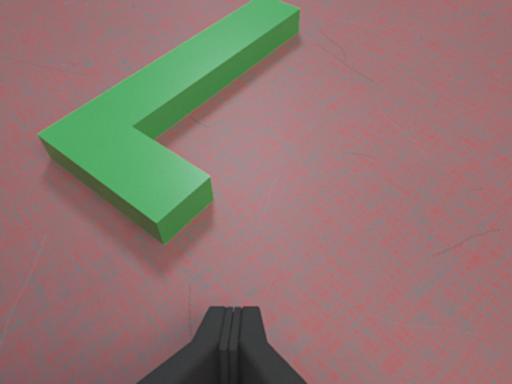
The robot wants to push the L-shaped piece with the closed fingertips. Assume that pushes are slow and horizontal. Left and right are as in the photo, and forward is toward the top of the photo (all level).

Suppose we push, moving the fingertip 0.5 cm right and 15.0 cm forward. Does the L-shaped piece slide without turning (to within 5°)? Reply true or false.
false
